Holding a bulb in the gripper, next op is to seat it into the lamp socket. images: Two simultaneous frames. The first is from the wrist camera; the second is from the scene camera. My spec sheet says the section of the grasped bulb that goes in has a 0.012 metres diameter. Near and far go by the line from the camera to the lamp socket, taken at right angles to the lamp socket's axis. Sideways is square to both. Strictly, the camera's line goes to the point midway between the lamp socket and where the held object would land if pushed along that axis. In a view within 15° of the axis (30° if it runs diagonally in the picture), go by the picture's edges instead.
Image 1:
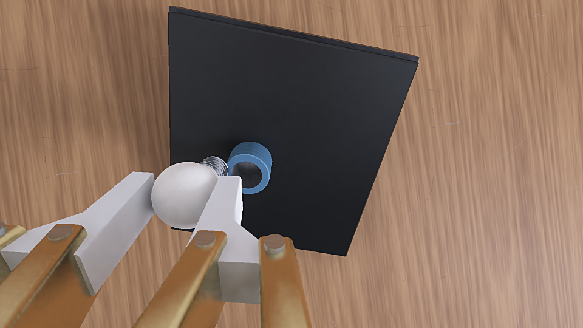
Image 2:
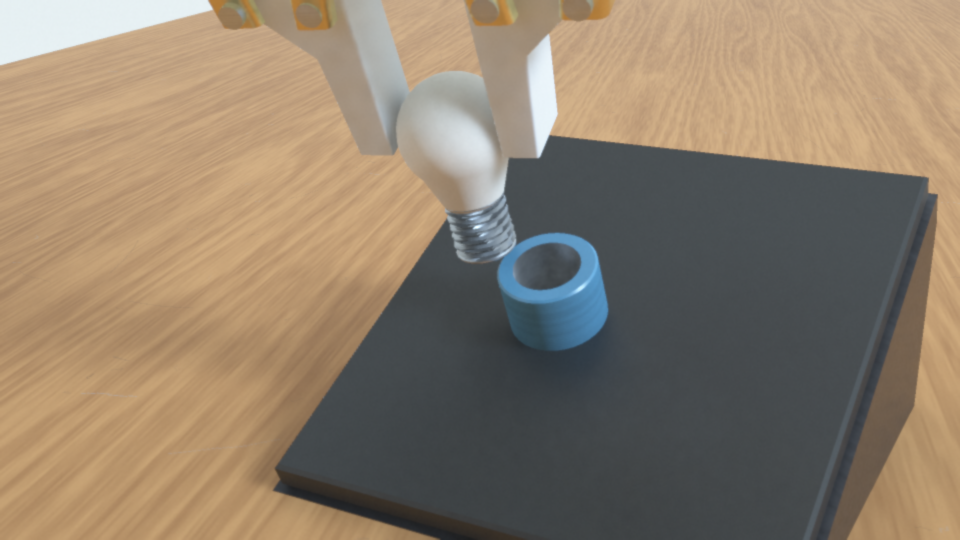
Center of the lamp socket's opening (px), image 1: [246, 175]
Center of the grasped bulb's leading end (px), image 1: [215, 169]
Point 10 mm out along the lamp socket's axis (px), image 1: [242, 188]
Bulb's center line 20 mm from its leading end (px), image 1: [194, 188]
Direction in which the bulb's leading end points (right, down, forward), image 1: [0.10, -0.31, 0.95]
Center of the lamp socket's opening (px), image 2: [546, 265]
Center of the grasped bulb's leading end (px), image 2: [487, 248]
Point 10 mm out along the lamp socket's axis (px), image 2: [537, 226]
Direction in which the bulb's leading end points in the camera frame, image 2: [0.23, 0.83, 0.50]
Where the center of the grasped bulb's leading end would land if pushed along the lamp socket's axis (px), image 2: [488, 252]
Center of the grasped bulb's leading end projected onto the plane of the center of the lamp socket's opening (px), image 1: [215, 168]
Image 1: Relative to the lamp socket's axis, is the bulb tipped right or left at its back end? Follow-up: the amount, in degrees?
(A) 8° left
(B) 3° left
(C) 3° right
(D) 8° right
A
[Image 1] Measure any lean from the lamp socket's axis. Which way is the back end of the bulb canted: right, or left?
It's canted left.
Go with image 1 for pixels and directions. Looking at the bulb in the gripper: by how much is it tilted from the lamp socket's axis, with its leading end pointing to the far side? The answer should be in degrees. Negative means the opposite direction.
7
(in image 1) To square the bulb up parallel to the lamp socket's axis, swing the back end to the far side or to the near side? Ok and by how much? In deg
7° to the far side
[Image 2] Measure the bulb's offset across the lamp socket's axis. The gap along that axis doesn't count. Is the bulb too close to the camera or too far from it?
Too far
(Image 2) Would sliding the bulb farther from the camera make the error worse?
Yes
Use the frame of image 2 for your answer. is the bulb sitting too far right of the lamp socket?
no
